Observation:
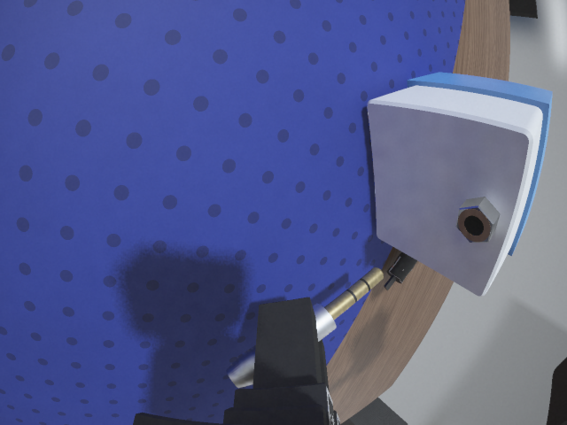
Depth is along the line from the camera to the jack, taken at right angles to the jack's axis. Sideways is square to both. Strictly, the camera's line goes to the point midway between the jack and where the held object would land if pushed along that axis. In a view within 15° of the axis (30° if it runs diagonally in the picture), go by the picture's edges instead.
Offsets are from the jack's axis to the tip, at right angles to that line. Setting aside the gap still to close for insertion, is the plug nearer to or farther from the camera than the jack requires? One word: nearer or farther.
farther
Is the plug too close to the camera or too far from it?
Too far
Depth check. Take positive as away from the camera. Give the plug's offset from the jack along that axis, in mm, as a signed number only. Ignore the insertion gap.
+43.2
